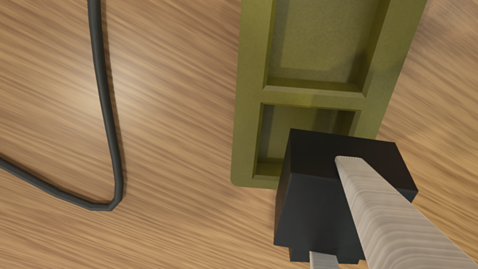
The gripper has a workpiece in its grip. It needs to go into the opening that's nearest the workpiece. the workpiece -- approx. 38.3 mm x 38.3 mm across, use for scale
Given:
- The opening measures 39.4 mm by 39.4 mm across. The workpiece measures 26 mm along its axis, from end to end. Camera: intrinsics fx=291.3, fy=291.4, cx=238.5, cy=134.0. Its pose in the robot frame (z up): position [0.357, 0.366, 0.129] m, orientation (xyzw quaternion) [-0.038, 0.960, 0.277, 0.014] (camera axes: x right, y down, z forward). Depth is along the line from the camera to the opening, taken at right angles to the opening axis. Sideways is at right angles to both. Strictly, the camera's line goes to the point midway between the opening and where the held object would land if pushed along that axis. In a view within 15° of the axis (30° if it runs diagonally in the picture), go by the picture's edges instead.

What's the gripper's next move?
Swing the workpiece's rear end 6.2 degrees right, pivoting on its leading end. Shift the workpiece 8 mm left and 3 mm towards the camera. Then push it straight in.
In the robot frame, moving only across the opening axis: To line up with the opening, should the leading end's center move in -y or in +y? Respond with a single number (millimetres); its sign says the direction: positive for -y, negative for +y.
0
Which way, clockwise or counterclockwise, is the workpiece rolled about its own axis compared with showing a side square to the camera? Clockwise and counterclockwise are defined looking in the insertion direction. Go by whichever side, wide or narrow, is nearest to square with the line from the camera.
clockwise
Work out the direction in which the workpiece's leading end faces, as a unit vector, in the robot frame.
[-0.09, -0.07, -0.99]
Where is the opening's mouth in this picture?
[302, 147]
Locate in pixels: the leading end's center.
[328, 171]
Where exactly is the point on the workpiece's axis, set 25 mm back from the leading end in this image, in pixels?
[336, 221]
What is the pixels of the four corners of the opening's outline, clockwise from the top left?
[264, 105], [356, 113], [334, 183], [255, 176]
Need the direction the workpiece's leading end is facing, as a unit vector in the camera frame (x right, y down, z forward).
[0.14, -0.58, 0.80]
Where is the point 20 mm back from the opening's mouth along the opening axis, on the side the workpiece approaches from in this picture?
[308, 175]
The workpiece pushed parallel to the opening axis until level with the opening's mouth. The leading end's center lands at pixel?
[321, 148]
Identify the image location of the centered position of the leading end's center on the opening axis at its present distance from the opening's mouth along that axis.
[307, 170]
